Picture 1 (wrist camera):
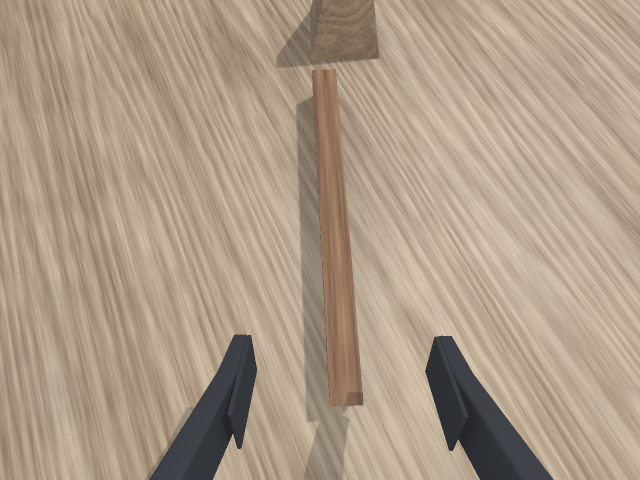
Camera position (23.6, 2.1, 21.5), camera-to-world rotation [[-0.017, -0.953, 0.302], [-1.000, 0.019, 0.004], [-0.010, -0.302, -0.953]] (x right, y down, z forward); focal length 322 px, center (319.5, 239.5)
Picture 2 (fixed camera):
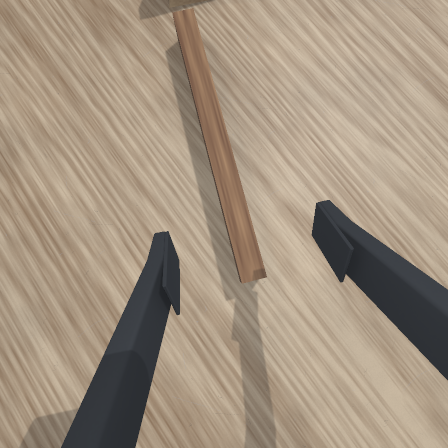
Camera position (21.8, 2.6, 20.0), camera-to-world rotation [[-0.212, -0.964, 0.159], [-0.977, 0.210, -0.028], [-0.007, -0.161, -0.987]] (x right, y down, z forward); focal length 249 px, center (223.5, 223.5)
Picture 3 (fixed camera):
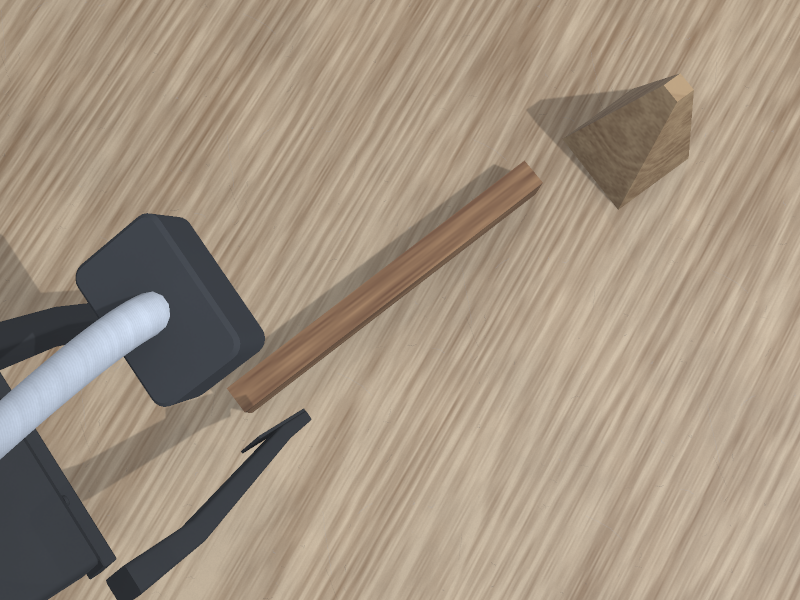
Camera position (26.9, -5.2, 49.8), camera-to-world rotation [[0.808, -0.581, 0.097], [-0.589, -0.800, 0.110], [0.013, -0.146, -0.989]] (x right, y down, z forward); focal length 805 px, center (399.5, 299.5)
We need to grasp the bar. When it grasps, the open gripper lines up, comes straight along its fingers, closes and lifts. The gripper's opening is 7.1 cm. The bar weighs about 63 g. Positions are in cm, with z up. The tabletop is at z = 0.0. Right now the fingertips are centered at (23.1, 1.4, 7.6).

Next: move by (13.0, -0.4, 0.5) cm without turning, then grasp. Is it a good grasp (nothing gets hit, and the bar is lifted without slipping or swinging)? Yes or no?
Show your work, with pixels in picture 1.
Open fingertips: (271, 84) and (409, 84)
Their height above the table: 8.1 cm
Way in: clear.
Between the pads: nothing. They close 6.1 cm to the side of it.
Answer: No

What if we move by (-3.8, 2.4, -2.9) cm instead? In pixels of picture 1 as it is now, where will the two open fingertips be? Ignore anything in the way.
(210, 438) and (365, 439)

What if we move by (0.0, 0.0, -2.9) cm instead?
(266, 350) and (410, 351)

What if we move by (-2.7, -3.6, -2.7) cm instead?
(340, 410) and (495, 412)

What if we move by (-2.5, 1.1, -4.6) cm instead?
(248, 401) and (385, 403)
